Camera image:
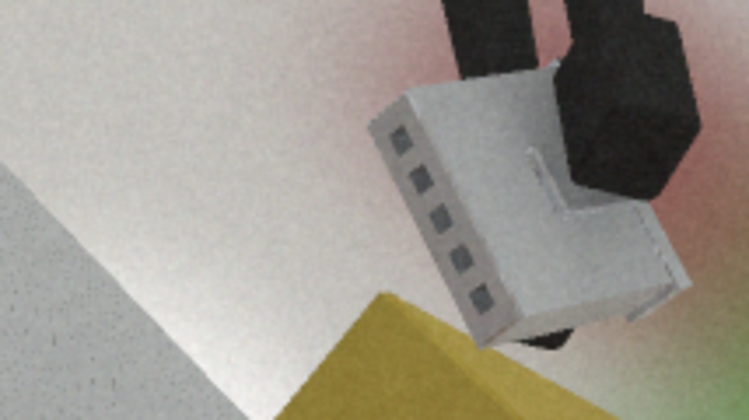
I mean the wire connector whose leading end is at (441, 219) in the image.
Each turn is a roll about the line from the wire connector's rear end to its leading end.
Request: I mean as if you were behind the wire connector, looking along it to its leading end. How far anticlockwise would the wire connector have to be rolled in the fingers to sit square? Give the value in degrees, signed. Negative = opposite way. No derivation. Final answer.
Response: -16.4
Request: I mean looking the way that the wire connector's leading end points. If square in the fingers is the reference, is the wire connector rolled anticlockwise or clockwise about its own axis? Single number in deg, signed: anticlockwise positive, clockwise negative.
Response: 16.4
